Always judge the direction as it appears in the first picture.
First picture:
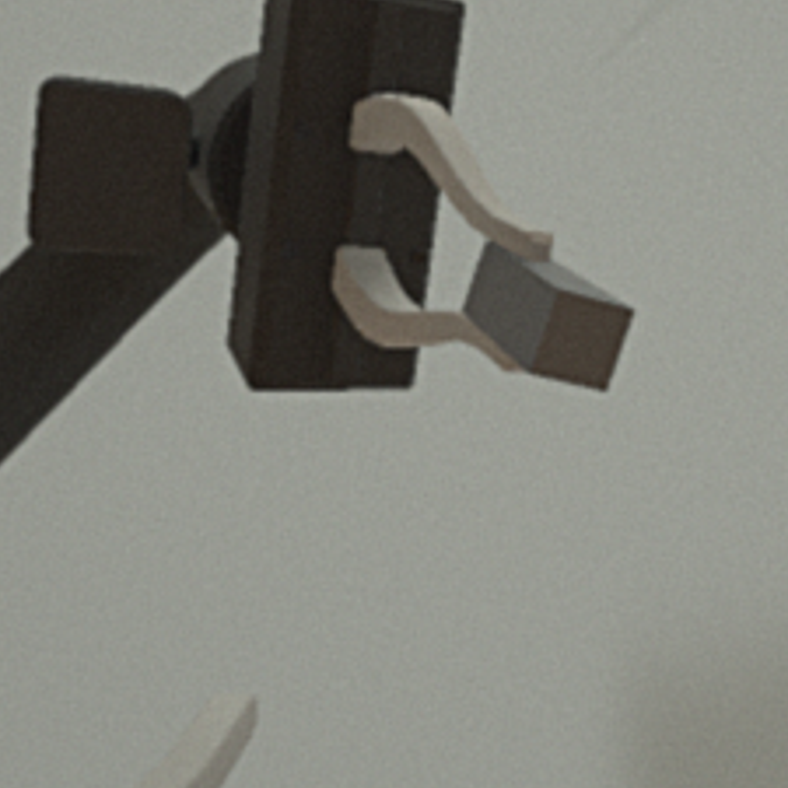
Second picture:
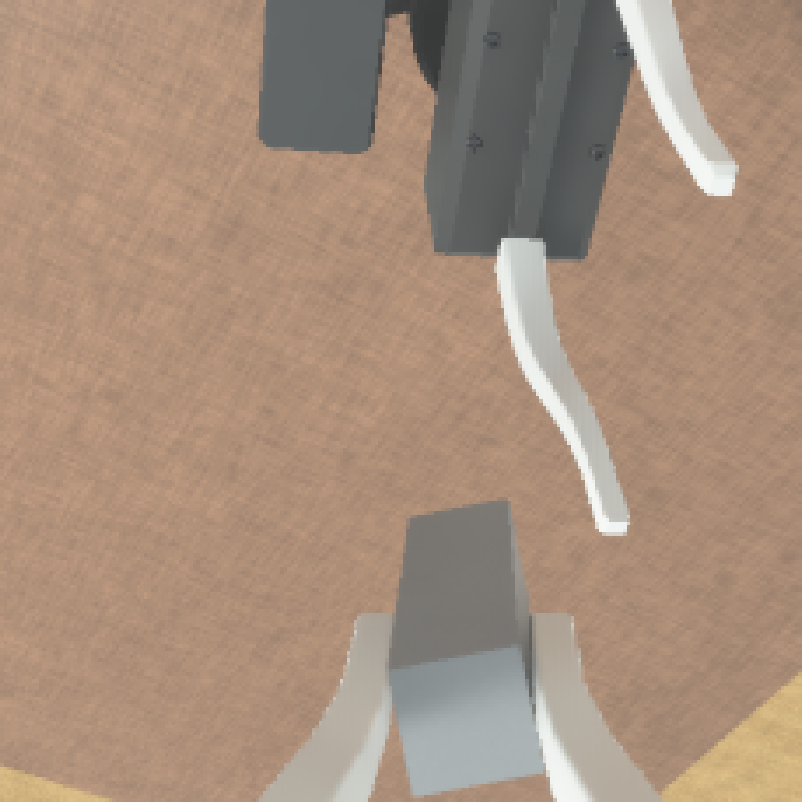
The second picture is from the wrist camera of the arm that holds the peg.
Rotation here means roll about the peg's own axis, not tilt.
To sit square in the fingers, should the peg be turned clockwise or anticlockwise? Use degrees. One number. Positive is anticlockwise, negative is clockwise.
11
